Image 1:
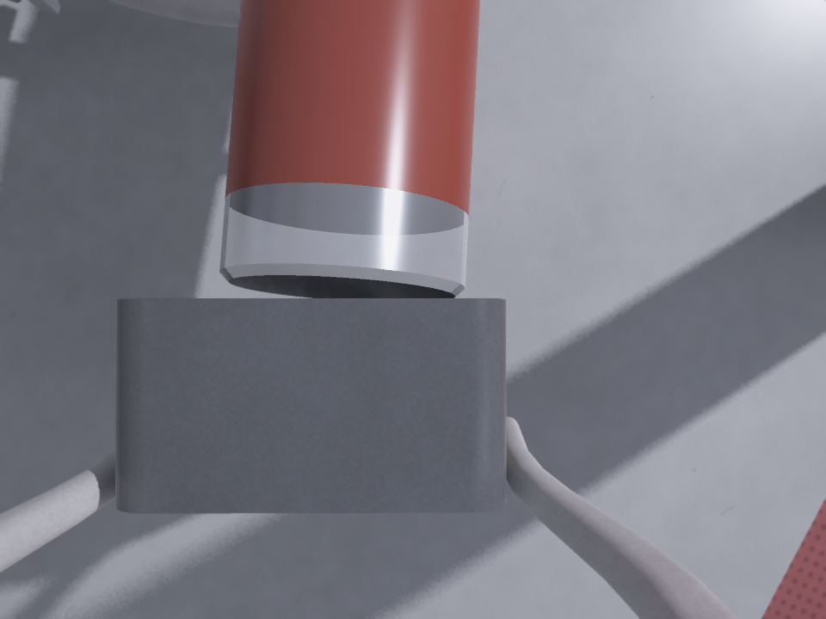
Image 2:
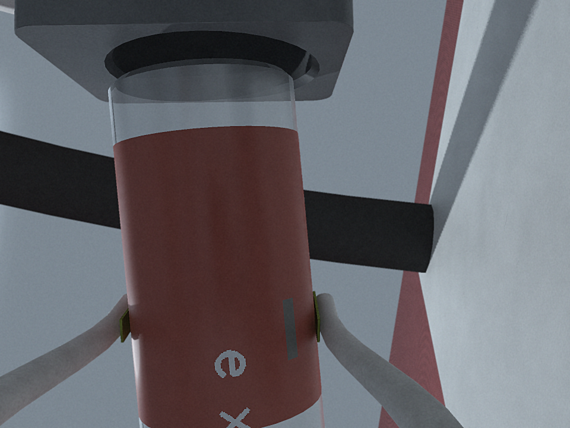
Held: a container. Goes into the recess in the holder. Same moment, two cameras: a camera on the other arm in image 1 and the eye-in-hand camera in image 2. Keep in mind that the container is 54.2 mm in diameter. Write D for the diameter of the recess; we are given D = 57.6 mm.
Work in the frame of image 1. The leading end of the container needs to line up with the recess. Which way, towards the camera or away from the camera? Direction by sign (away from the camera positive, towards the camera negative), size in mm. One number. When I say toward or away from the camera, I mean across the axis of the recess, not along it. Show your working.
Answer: Image 1: leading end at (343, 290), recess at (333, 302)
Image 2: leading end at (202, 83), recess at (214, 71)
Let g be the gap along the axis, d the offset away from image 1's camera, and s the offset to the right in image 1
s ≈ 2.2 mm
In image 1 it looks 2.6 mm out along the axis: 1.0 g - 0.02 d = 2.6
In image 2 it looks -3.7 mm across the axis (right is positive): 0.98 d + 0.21 s = -3.7
Solving: g = 2.5 mm, d = -4.2 mm
Answer: 4.2

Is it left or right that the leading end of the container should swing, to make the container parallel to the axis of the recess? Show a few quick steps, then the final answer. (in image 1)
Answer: Leading end at (343, 290)
50 mm back along its center line: (357, 73)
If it were straight, that would be at (343, 67)
The difference has a component of 14.6 px right
At about 4.44 px/mm, that's 14.6 / 4.44 = 3.3 mm
Its tail end leans asin(3.3 / 50) = 4° that way, so its leading end points left
Answer: Right

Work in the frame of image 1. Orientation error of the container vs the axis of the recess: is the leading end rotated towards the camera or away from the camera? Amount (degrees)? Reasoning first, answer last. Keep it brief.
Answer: Leading end at (343, 290)
50 mm back along its center line: (357, 73)
If it were straight, that would be at (343, 67)
The difference has a component of 4.8 px away from the camera
At about 1.39 px/mm, that's 4.8 / 1.39 = 3.5 mm
Its tail end leans asin(3.5 / 50) = 4° that way, so its leading end points towards the camera
Answer: Towards, 4°

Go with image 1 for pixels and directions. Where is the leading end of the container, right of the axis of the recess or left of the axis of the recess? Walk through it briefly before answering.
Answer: Leading end at (343, 290), recess at (333, 302)
Gap along the axis ≈ 2.5 mm
Pushed straight in, it lands at (343, 302)
Its miss has a component of 10.0 px right
Scale that way ≈ 4.45 px/mm
Offset = 10.0 / 4.45 = 2.2 mm
Answer: Right
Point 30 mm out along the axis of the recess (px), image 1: (333, 171)
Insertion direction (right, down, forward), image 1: [0.00, 1.00, -0.01]
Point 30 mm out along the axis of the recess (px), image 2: (215, 173)
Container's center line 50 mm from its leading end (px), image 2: (217, 249)
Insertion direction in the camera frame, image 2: [-0.02, -1.00, 0.05]
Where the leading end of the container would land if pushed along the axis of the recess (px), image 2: (202, 74)
